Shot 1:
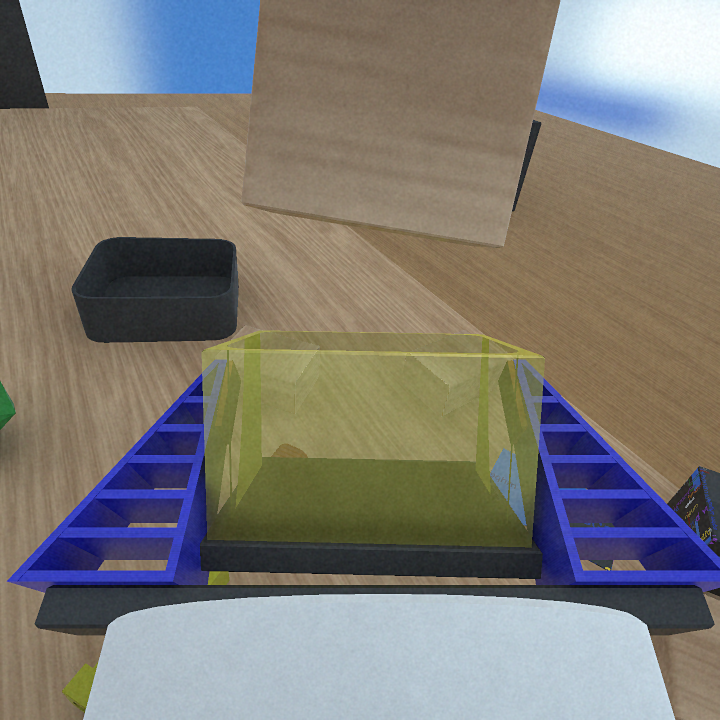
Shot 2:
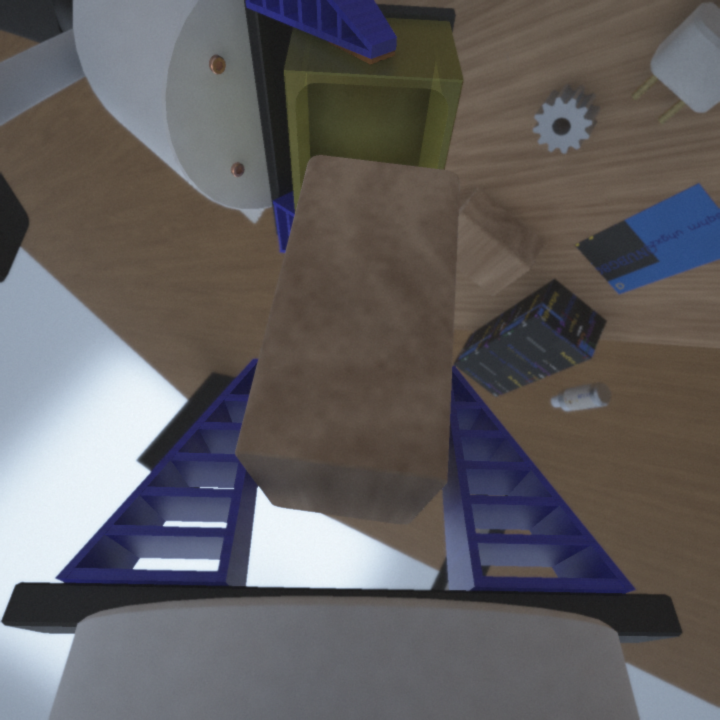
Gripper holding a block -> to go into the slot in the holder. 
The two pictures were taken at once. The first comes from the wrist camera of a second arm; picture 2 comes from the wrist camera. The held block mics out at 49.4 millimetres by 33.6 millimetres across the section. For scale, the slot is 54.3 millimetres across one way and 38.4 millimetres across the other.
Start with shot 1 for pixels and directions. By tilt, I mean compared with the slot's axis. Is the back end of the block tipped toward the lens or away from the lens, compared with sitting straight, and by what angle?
Toward the lens, 6°
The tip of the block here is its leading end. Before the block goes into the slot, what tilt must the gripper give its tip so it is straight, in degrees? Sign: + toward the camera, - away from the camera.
+6°
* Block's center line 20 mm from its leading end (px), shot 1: [388, 127]
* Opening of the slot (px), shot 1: [371, 340]
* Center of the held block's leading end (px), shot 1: [372, 228]
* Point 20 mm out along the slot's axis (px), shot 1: [373, 245]
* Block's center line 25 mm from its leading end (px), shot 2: [365, 321]
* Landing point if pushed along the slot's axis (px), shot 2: [375, 184]
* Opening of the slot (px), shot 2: [367, 184]
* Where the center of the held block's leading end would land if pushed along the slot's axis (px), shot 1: [370, 339]
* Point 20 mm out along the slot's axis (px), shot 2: [366, 230]
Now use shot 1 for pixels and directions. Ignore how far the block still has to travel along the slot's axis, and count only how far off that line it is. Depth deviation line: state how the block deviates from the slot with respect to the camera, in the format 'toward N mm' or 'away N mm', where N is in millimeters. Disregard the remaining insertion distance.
away 3 mm
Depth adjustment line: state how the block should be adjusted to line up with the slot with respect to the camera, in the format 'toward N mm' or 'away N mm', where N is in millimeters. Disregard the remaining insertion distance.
toward 3 mm
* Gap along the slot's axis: 24 mm
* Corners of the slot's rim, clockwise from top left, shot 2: [293, 81], [452, 90], [419, 257], [304, 253]
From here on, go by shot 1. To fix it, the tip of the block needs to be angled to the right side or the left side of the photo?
It needs to be angled to the right side.
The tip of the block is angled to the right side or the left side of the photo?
It is angled to the left side.
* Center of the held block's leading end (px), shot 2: [376, 239]
